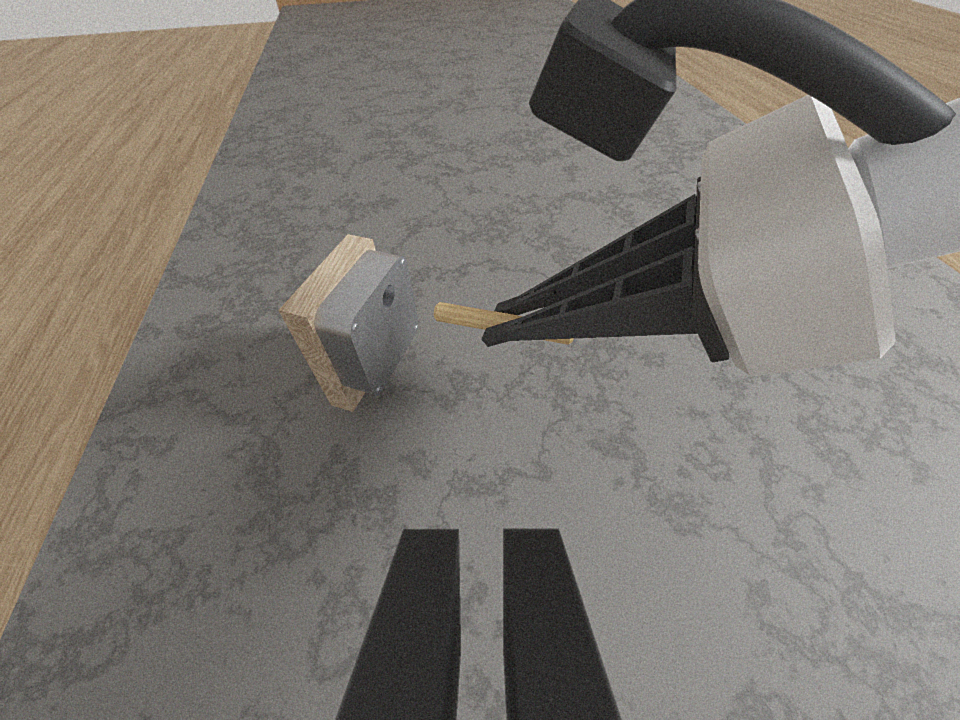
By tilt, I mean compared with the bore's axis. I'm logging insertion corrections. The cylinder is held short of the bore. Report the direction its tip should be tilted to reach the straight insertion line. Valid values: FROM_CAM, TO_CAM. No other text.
FROM_CAM
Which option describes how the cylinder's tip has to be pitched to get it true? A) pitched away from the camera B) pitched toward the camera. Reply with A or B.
A
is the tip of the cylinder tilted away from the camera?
no
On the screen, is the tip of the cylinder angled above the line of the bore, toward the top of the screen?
No
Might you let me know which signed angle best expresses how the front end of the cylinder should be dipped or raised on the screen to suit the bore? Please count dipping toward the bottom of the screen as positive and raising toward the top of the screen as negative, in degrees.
-3°
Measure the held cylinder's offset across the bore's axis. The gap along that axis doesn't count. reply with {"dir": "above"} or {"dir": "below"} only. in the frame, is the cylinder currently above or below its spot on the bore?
{"dir": "below"}
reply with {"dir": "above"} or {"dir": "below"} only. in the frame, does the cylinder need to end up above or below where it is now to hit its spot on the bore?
{"dir": "above"}
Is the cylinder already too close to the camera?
No
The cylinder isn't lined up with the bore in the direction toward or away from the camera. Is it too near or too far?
Too far
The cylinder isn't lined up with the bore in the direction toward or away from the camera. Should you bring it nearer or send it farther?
Nearer
